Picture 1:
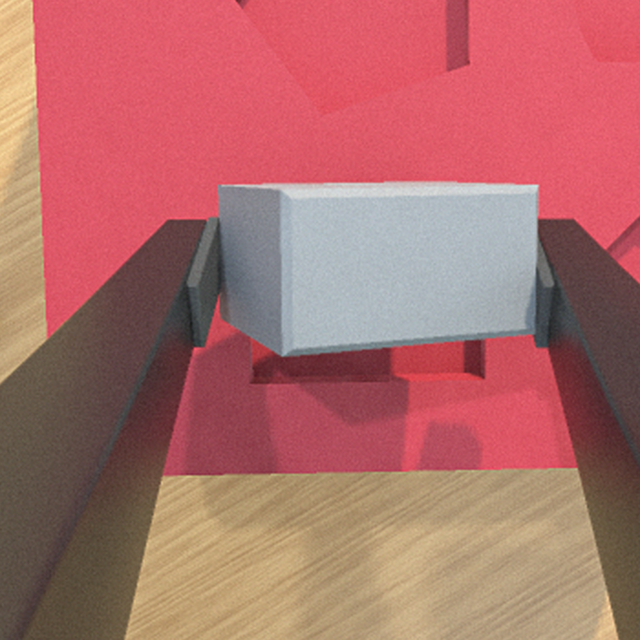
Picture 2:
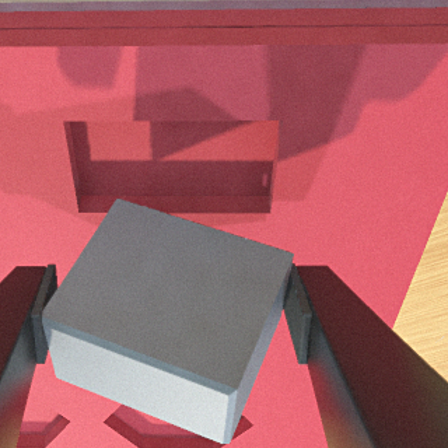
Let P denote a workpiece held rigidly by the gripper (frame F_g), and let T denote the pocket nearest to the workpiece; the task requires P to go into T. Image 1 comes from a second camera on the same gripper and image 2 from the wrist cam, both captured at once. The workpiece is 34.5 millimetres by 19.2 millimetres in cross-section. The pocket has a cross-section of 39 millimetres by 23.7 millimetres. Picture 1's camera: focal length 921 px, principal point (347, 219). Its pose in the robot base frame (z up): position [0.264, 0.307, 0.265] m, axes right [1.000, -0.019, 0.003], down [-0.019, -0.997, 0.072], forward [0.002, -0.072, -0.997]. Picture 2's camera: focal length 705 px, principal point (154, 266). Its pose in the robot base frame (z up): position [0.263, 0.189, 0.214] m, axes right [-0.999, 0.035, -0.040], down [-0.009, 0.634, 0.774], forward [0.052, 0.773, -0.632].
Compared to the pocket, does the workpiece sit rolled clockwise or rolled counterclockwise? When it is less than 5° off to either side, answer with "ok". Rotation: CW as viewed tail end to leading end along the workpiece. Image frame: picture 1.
ok
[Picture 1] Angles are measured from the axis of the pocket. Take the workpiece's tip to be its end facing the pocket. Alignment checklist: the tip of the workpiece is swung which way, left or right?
left
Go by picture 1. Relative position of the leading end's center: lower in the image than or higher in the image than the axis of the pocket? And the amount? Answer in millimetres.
higher, 11.8 mm
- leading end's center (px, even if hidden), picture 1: (328, 246)
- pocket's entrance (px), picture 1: (366, 311)
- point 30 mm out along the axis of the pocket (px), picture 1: (372, 350)
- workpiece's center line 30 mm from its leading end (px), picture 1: (416, 266)
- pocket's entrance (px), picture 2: (173, 170)
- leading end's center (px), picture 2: (202, 254)
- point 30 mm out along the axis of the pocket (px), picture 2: (168, 296)
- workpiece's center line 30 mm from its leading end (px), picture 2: (137, 380)
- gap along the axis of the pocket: 10.9 mm
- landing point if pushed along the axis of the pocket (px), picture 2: (202, 213)
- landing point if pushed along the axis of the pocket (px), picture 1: (329, 239)
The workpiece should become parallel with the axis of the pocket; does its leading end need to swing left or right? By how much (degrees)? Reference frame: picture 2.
left, 21.8°
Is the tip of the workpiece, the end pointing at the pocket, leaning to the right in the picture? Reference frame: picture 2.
Yes
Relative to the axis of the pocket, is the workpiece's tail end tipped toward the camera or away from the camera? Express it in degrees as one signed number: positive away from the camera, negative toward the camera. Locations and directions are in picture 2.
0.6
